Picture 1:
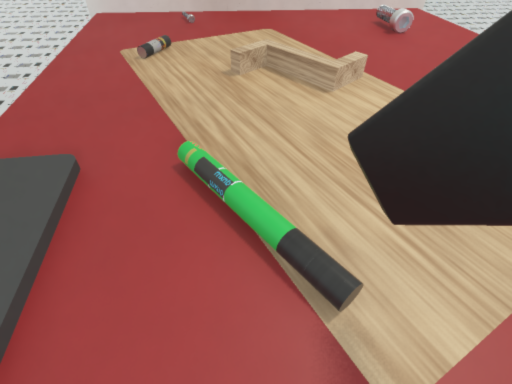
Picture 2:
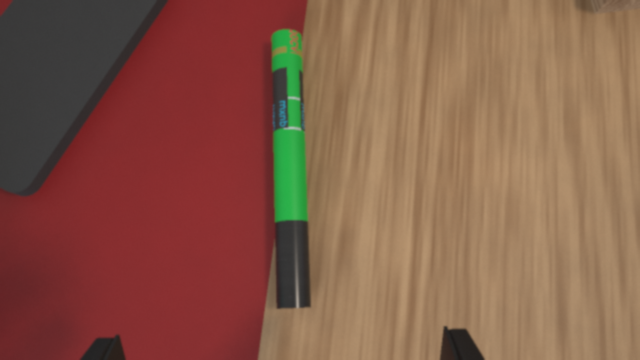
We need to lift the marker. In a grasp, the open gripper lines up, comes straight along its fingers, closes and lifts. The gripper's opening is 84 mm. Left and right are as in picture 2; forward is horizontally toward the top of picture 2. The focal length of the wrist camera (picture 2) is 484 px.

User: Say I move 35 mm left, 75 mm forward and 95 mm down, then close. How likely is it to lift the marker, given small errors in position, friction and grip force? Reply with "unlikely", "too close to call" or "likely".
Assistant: likely

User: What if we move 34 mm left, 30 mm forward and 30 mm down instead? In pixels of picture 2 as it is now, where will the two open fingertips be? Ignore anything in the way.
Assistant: (67, 250) and (313, 243)

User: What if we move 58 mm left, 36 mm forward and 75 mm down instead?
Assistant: (67, 248) and (261, 243)

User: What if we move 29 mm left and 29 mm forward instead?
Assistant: (32, 242) and (332, 235)

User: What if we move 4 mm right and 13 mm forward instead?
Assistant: (143, 301) and (452, 293)
